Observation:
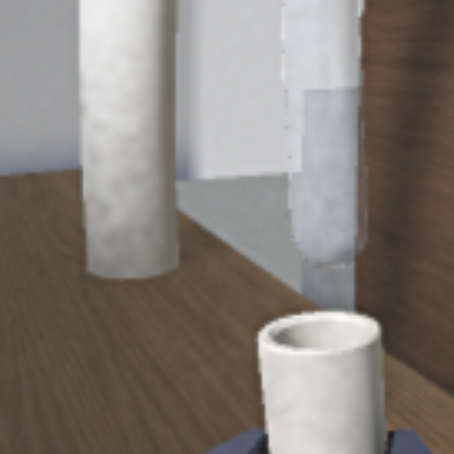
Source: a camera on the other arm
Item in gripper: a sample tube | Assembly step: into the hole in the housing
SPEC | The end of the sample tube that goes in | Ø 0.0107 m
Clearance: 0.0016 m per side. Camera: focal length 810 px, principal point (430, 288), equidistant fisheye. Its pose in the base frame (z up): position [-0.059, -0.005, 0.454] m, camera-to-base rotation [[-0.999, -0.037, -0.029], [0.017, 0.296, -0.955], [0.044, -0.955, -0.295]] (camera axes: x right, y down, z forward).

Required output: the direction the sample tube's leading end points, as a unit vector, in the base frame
[-0.07, 0.01, -1.00]

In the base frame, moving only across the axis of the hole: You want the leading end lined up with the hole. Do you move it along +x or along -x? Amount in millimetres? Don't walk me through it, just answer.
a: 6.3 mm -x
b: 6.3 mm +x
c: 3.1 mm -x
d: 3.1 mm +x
d

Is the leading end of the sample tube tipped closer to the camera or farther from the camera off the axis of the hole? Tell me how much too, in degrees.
0 deg

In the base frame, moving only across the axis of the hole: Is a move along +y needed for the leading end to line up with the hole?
No

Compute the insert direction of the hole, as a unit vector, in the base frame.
[-0.07, 0.01, -1.00]

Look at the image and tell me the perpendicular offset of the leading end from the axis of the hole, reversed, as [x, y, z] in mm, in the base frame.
[3.1, -4.5, -0.3]

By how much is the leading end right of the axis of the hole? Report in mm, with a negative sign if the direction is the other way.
2.5

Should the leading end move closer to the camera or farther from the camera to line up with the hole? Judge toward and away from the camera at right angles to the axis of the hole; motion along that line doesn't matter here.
Farther

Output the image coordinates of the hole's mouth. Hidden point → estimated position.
(319, 330)

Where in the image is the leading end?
(331, 266)

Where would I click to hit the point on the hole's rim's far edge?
(318, 315)

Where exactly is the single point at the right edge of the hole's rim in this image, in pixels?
(364, 327)

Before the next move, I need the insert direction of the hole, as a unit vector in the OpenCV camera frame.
[0.02, 0.96, 0.28]

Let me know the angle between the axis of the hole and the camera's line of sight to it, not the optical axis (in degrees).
71 deg

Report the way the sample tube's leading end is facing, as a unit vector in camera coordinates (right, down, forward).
[0.02, 0.96, 0.28]

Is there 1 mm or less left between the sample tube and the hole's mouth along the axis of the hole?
No

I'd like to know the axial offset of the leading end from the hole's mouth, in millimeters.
11.2 mm

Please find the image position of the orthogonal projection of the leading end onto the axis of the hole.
(314, 259)

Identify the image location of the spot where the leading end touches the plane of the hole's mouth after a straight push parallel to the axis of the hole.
(336, 339)

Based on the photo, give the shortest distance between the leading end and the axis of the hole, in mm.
5.4 mm
